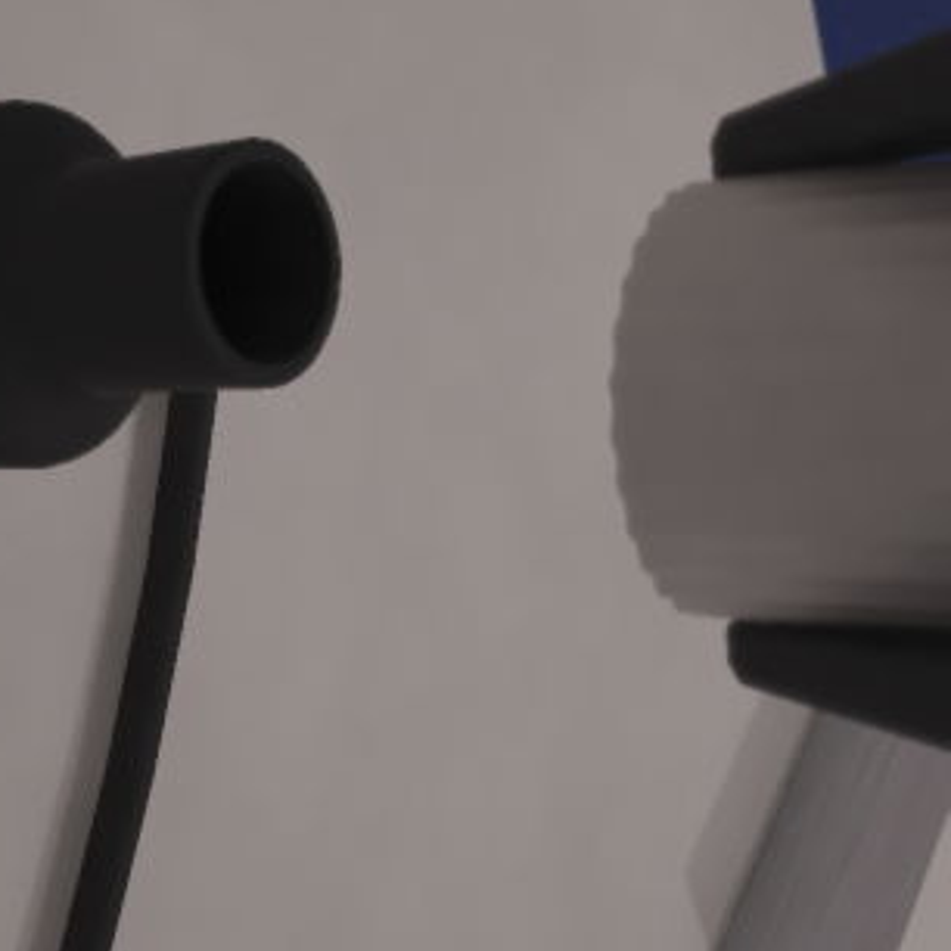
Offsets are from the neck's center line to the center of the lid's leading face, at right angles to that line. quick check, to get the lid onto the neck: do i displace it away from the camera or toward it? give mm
away from the camera, 7.8 mm
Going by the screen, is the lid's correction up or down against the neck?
The correction is up on the screen.
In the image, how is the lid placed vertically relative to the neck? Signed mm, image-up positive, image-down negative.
-11.5 mm
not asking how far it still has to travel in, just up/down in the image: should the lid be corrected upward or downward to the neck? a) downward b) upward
b
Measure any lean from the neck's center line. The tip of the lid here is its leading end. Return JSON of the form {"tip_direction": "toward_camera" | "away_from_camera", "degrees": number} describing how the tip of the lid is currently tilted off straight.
{"tip_direction": "toward_camera", "degrees": 5.6}
